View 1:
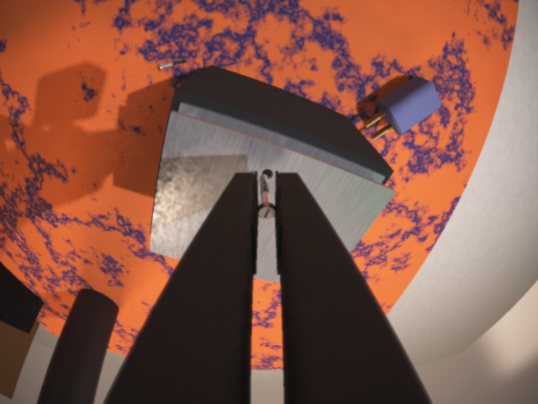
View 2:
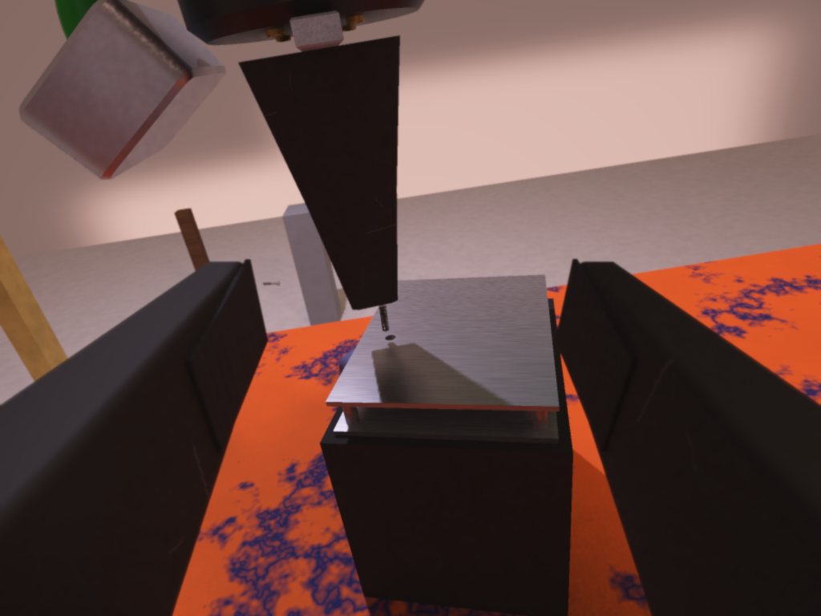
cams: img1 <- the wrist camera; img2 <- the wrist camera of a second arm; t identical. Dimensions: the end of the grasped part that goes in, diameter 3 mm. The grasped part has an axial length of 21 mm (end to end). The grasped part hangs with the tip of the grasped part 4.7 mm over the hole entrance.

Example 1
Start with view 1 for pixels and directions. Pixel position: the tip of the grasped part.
(263, 177)
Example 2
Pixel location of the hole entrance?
(267, 174)
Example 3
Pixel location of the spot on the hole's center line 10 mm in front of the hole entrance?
(268, 188)
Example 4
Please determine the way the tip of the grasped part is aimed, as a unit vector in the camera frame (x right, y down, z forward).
[-0.07, -0.62, 0.78]
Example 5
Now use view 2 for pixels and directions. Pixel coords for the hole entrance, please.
(390, 337)
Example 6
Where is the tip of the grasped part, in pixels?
(385, 330)
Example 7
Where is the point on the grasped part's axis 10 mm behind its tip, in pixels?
(382, 307)
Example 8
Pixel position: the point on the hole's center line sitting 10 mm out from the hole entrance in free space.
(386, 316)
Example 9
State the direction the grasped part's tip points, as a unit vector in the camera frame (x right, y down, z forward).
[0.10, 0.90, 0.43]
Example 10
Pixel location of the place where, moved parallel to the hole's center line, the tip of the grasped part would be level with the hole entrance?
(387, 340)
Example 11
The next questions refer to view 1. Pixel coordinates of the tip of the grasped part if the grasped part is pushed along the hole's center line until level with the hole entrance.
(263, 171)
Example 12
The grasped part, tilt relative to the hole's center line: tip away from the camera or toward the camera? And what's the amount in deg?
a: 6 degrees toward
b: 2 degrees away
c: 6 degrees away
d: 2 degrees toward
d
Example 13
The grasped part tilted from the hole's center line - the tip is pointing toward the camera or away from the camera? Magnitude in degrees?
toward, 2 degrees
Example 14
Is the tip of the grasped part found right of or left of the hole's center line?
left
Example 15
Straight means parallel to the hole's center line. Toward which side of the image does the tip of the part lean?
Left
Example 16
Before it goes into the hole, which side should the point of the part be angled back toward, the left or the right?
It should be angled back toward the right.
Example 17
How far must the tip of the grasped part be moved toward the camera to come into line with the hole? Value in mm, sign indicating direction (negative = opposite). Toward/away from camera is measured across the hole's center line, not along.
-1.4
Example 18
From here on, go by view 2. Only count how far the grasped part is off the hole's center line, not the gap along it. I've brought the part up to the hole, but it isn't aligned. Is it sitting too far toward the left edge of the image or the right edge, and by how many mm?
The left edge, 1.2 mm
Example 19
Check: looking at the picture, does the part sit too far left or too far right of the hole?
Too far left
